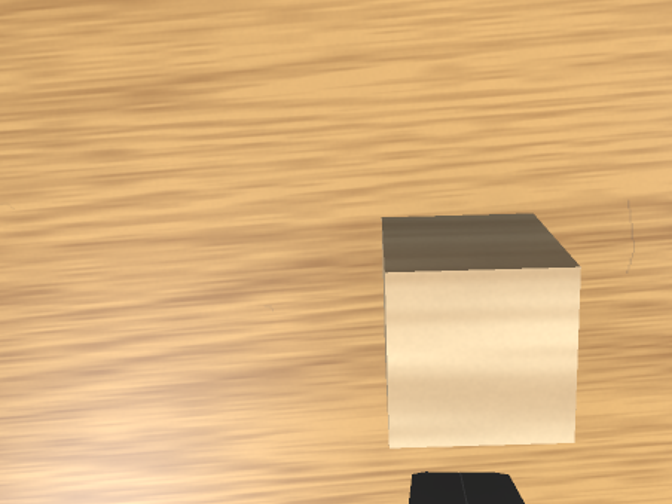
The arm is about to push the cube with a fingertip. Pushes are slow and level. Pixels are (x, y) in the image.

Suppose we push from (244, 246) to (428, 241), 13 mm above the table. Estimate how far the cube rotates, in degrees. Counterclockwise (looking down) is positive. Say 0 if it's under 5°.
-35
